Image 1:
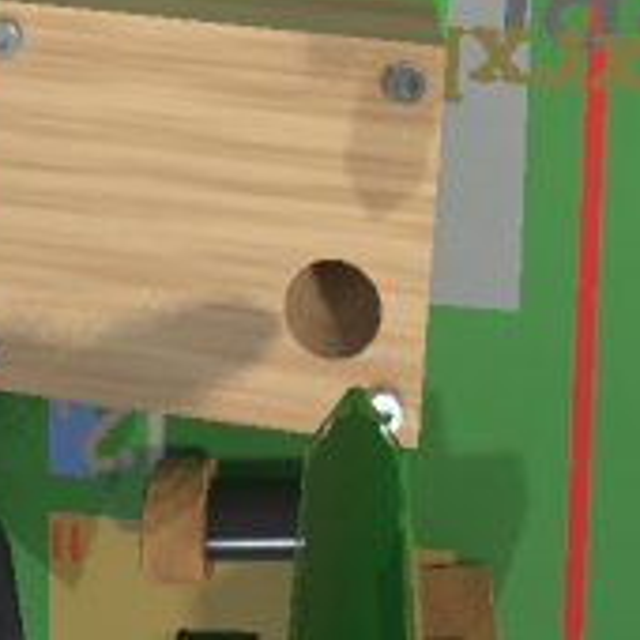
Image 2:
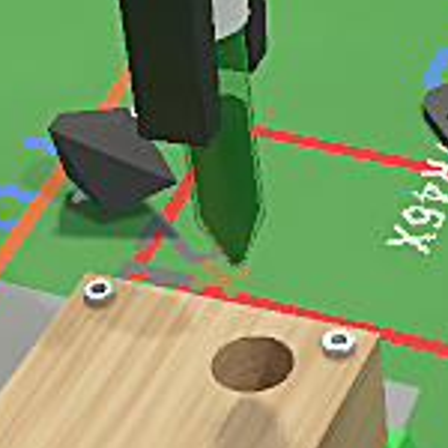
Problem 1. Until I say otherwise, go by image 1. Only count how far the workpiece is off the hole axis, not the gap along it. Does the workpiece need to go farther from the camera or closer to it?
Farther from the camera, by 2.2 mm.
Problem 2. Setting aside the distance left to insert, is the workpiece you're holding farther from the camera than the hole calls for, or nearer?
Nearer
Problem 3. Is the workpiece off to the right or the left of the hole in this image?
The right
